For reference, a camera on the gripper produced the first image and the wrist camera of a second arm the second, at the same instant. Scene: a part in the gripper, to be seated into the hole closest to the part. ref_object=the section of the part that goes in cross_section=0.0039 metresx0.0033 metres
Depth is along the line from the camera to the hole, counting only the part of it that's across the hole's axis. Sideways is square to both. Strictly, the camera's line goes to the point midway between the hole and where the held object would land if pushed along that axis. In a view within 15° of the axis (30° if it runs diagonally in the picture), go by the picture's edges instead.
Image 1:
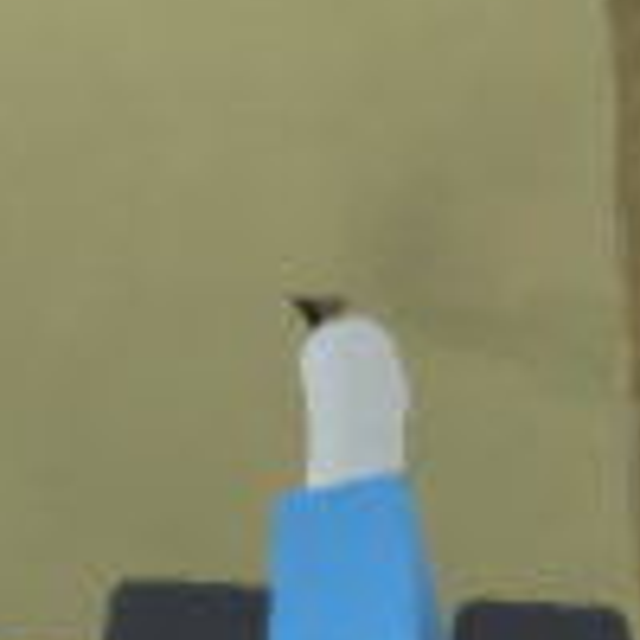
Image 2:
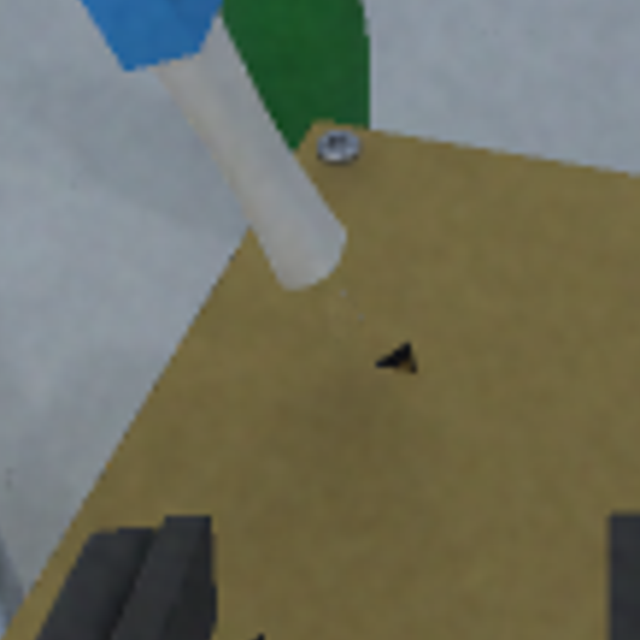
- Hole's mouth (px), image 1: (321, 314)
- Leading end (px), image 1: (352, 327)
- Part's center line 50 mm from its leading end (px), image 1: (361, 623)
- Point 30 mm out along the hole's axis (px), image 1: (181, 481)
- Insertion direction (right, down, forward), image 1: [0.39, -0.38, 0.84]
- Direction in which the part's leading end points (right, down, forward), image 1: [0.07, -0.33, 0.94]
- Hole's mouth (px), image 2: (399, 359)
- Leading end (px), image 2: (355, 329)
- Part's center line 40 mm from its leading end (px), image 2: (183, 38)
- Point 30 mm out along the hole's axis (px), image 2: (373, 146)
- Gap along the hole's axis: 4 mm
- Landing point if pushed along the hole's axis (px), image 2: (359, 359)
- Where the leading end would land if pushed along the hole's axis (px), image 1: (370, 305)
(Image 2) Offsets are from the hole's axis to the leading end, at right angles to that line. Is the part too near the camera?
No
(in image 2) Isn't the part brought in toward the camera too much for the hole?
No
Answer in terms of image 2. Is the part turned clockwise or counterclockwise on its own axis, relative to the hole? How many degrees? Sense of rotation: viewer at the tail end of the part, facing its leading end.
Hard to tell from this view: probably between 21° clockwise and 15° counterclockwise. I'd look again from closer, or from another side.
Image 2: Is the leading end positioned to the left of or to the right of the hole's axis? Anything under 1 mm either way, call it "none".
Left
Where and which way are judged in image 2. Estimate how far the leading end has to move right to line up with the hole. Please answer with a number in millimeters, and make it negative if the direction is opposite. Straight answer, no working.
+4
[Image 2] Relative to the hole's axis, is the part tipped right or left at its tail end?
Left
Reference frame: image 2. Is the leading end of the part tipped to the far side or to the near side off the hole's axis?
Near side
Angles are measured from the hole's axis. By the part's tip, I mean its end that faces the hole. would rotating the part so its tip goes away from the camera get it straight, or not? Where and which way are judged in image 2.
yes
